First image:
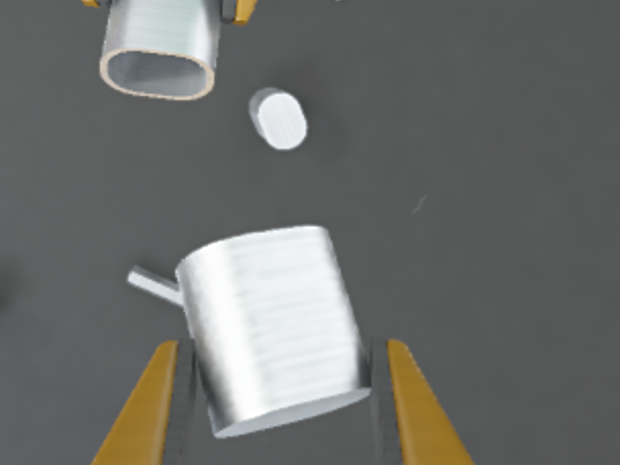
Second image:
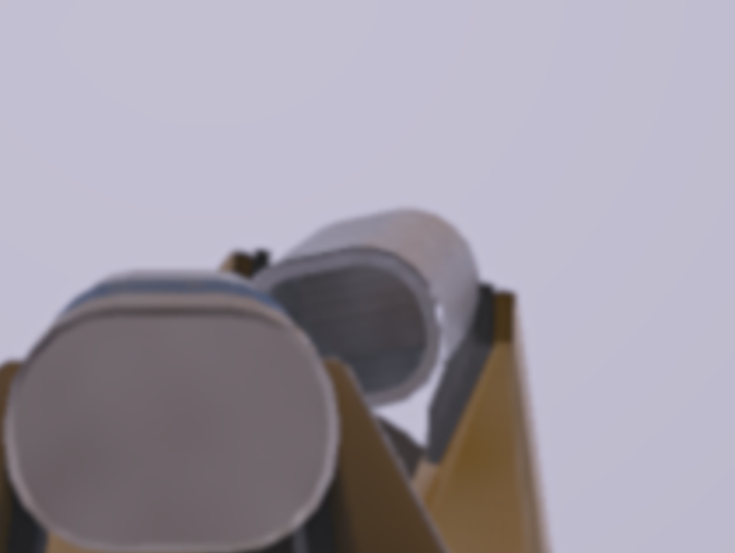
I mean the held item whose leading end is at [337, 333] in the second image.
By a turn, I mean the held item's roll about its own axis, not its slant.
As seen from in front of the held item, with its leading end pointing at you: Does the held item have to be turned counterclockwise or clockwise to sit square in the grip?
clockwise
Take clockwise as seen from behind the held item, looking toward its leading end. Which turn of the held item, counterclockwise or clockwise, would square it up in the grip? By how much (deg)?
counterclockwise, 22.7 deg
